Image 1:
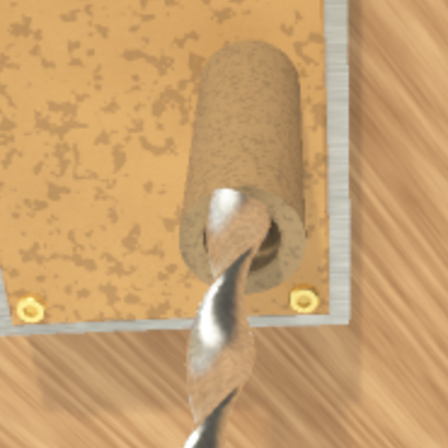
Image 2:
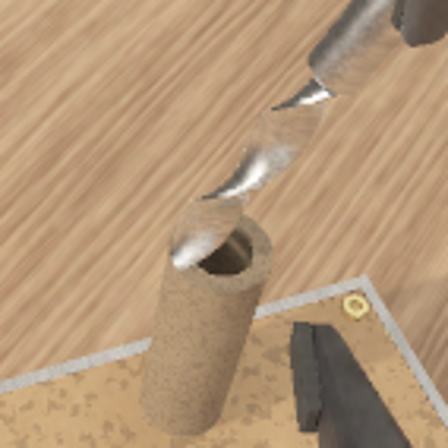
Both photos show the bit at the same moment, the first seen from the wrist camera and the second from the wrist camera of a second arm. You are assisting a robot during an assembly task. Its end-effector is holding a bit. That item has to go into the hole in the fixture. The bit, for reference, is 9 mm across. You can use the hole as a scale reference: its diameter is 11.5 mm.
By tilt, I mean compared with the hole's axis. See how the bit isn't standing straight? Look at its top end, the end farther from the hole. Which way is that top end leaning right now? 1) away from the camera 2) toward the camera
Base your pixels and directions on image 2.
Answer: 1
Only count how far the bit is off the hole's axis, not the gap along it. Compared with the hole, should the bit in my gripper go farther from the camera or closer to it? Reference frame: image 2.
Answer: It should go farther from the camera.
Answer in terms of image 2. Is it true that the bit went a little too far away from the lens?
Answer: No
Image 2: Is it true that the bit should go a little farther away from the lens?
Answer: Yes
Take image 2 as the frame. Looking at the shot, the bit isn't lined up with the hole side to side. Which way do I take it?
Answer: Right
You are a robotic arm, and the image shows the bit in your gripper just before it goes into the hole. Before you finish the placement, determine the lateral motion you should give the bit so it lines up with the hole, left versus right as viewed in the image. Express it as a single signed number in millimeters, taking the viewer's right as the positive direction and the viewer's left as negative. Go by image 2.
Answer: +6.8 mm
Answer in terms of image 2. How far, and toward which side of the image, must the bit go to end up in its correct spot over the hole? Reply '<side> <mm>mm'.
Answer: right 6.8mm
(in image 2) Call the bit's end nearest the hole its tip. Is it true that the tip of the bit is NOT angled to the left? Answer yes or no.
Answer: no
